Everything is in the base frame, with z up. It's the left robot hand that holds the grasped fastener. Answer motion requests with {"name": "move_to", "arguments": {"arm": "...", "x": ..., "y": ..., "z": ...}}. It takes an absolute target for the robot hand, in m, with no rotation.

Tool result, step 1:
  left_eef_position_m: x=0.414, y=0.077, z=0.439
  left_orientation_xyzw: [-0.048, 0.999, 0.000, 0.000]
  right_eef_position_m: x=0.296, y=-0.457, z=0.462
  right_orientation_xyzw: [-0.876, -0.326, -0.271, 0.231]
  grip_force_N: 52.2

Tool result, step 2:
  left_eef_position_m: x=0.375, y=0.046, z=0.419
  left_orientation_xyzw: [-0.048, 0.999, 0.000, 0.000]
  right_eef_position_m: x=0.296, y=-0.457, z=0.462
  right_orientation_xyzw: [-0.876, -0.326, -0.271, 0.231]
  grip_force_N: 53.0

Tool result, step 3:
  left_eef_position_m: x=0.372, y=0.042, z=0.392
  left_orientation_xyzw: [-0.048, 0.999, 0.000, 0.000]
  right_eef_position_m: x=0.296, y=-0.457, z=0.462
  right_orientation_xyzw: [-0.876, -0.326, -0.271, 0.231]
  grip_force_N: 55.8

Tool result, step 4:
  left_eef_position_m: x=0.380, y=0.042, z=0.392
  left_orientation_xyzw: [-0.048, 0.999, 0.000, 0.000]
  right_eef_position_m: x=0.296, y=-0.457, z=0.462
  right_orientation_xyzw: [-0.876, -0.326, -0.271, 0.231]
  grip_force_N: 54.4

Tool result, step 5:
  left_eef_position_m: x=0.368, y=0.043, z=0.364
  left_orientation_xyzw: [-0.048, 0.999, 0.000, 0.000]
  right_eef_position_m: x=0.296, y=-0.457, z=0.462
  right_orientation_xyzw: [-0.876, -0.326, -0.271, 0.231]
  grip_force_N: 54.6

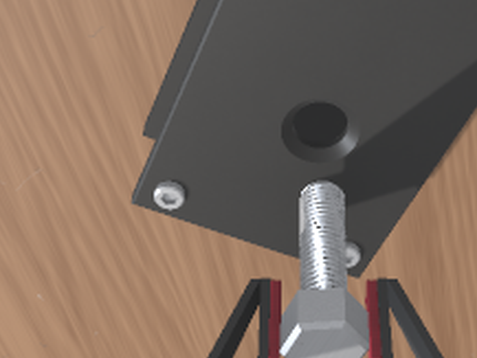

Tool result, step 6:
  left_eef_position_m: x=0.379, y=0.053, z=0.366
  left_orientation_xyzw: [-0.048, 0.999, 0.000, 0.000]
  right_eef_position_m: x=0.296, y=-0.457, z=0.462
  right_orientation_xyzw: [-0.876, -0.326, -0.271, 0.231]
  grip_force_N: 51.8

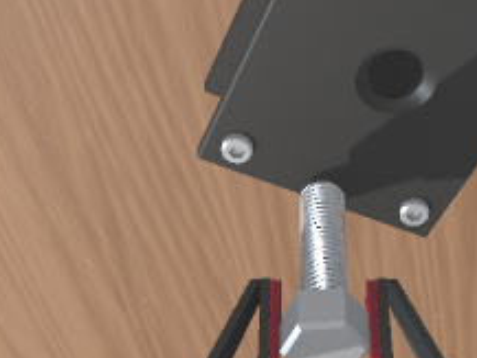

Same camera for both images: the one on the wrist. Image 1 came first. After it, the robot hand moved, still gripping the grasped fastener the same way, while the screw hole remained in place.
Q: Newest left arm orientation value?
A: [-0.048, 0.999, 0.000, 0.000]

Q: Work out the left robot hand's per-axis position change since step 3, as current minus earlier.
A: x=0.007, y=0.011, z=-0.026
